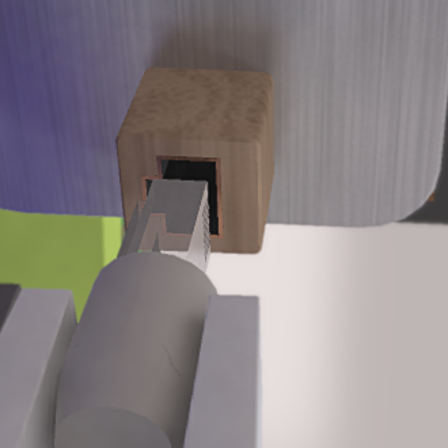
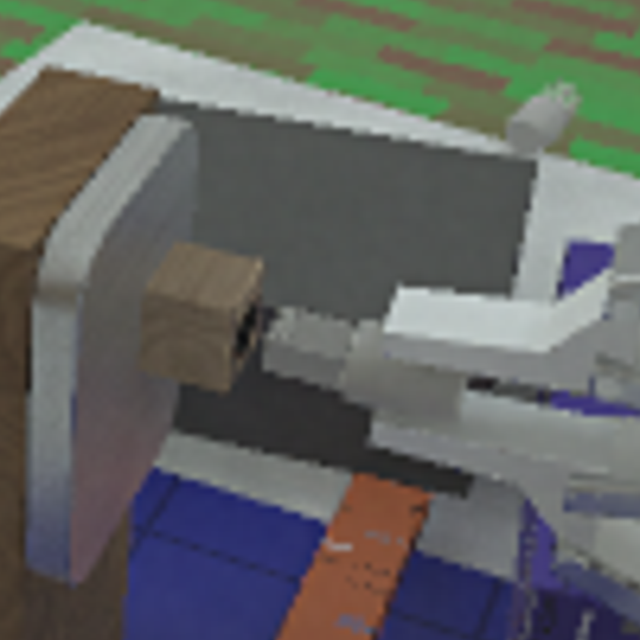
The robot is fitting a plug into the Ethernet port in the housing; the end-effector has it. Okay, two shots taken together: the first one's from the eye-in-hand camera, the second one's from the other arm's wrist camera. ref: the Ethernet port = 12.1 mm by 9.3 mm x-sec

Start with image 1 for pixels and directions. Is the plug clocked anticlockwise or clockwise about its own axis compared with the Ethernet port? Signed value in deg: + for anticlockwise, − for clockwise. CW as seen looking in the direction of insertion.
0.0

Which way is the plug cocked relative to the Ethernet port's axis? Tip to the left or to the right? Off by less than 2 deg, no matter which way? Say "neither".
neither

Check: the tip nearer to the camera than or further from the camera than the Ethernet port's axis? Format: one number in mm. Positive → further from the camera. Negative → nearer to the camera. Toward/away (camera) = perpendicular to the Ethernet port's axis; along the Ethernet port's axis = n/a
-1

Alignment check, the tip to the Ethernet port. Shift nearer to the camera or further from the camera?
further
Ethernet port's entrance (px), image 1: (190, 197)
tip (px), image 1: (182, 216)
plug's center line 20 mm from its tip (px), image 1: (148, 334)
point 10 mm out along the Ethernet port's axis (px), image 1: (176, 248)
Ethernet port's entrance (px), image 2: (246, 327)
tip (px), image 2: (271, 337)
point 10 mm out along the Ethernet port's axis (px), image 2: (299, 341)
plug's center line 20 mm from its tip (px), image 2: (380, 365)
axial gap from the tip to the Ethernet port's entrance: 5 mm
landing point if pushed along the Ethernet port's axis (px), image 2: (244, 330)
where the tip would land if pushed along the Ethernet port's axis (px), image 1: (189, 191)
